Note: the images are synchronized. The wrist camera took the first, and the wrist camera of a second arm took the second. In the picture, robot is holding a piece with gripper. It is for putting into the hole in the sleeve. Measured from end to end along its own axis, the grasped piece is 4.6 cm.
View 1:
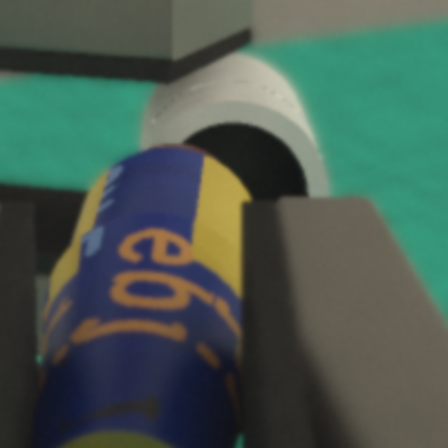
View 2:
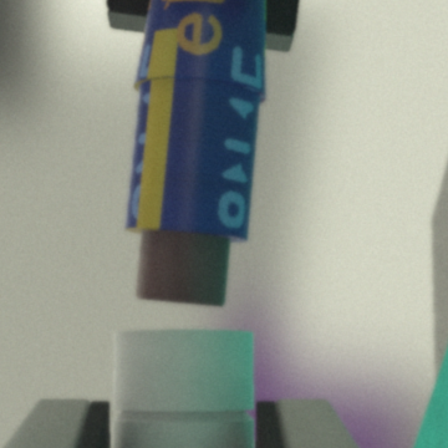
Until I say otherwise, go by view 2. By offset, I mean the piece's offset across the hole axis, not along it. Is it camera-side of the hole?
Yes.

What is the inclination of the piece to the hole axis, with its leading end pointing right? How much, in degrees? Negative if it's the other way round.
-5

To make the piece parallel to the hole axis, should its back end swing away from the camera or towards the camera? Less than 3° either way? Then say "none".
Away
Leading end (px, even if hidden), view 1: x=174, y=201
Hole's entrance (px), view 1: x=233, y=196
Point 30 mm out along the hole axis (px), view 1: x=252, y=321
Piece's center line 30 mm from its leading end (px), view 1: x=143, y=379
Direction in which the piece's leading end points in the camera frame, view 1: [0.08, -0.14, 0.99]
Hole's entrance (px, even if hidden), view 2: x=183, y=332
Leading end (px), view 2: x=179, y=303
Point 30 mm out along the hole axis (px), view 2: x=183, y=56
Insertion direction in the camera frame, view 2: [0.00, 0.99, -0.17]
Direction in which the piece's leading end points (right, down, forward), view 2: [-0.09, 0.99, -0.11]
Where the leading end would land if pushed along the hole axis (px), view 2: x=179, y=330
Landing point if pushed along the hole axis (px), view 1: x=174, y=192

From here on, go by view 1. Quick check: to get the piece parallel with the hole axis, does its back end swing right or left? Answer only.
Right

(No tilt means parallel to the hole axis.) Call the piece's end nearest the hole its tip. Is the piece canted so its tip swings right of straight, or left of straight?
Right
